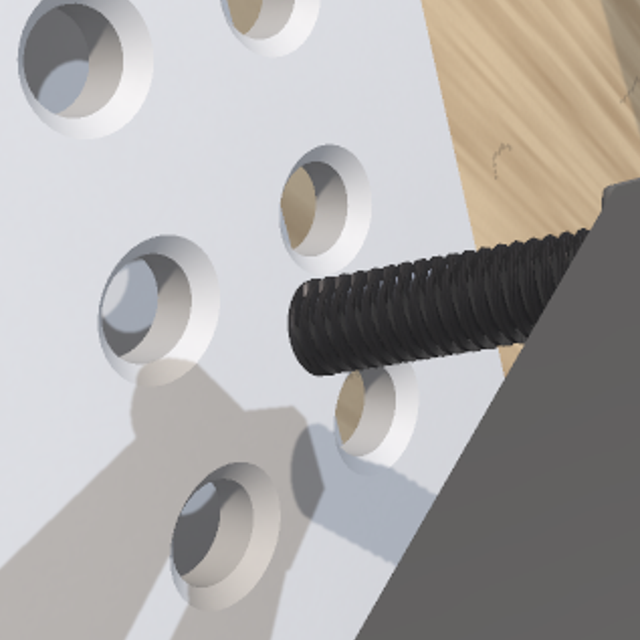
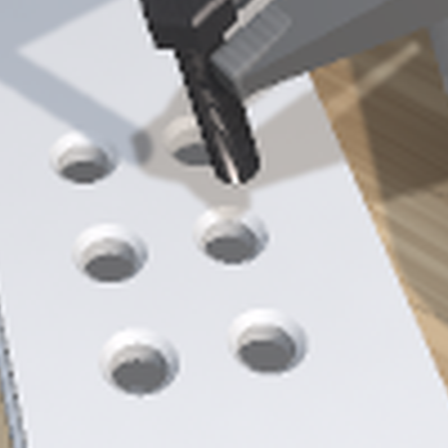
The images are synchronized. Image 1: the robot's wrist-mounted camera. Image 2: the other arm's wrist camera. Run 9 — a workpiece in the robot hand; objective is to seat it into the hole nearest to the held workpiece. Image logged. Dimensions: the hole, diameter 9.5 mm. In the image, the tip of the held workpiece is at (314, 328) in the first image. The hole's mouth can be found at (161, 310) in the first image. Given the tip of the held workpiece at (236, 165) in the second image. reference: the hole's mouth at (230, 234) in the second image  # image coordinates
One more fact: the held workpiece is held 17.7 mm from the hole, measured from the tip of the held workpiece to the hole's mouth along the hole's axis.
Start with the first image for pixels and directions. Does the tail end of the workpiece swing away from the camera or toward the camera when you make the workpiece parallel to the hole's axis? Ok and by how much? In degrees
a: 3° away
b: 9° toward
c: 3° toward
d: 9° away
b
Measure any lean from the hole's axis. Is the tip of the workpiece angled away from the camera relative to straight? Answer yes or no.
no
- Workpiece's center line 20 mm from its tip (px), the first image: (540, 288)
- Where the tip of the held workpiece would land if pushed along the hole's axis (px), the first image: (161, 311)
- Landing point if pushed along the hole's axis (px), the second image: (230, 234)
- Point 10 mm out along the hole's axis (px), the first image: (245, 319)
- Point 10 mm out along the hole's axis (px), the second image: (233, 196)
